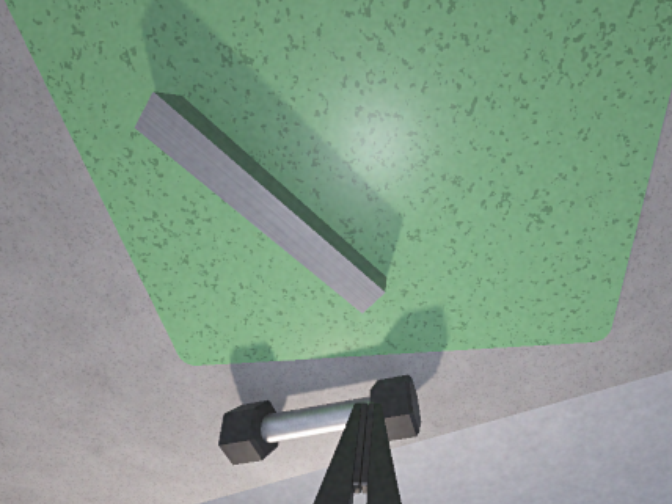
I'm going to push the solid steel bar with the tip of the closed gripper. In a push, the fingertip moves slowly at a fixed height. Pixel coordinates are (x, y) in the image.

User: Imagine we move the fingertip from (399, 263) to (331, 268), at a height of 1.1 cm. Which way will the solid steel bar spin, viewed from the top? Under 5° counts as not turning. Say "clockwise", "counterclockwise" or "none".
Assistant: clockwise

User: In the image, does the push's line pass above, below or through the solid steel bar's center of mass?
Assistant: Below it

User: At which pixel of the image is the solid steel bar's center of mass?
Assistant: (279, 213)

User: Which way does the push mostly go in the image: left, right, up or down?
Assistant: left
